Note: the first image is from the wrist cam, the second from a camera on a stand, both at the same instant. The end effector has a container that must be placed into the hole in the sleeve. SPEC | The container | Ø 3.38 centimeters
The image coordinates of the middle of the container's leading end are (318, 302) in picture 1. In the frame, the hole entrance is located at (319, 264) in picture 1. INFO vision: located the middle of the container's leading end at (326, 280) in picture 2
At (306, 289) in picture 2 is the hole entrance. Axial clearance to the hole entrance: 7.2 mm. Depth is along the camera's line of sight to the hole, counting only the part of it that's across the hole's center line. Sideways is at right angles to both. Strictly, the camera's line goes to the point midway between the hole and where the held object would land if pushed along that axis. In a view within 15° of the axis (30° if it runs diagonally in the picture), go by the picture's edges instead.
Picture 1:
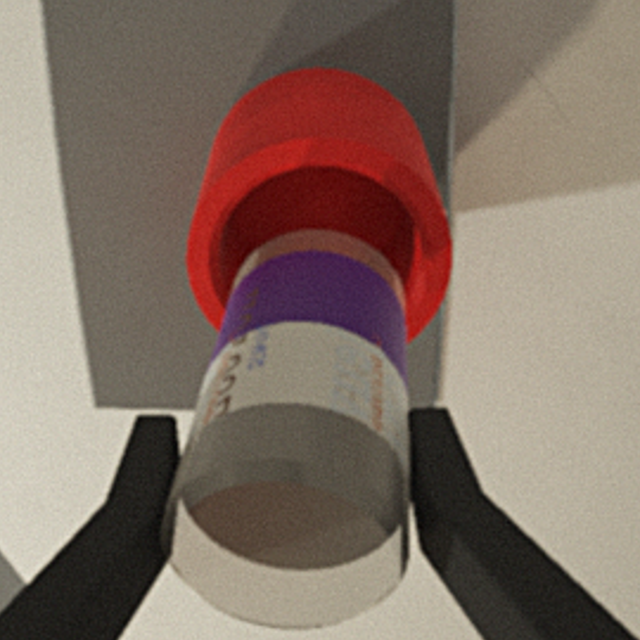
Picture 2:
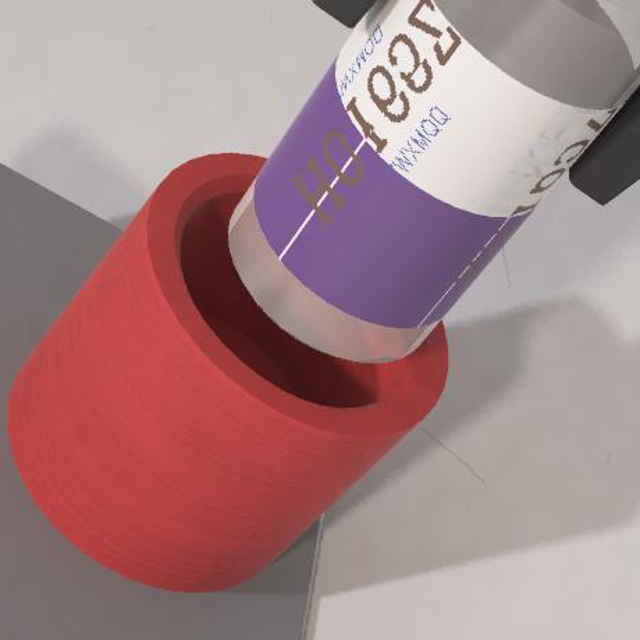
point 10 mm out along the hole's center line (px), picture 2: (341, 250)
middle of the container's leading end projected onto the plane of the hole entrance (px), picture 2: (300, 308)
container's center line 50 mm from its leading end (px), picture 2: (507, 40)
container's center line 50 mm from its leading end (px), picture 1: (295, 471)
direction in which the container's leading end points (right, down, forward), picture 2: [-0.55, 0.59, 0.59]
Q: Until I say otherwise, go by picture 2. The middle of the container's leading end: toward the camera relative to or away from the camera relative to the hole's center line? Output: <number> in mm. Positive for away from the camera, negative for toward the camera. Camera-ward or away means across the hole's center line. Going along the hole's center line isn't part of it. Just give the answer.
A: -4.5
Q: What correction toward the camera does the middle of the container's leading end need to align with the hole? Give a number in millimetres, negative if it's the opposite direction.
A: -4.5
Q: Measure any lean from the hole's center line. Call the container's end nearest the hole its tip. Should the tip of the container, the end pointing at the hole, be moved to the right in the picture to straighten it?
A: No
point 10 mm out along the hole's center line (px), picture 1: (320, 288)
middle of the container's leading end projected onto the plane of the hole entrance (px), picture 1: (318, 284)
